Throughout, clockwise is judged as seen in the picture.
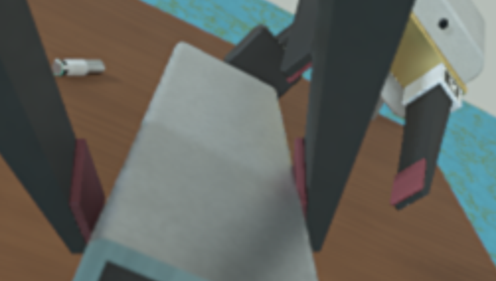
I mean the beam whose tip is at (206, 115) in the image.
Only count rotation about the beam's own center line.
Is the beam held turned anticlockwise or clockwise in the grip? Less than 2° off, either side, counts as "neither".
Clockwise
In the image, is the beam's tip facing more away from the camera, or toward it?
Away
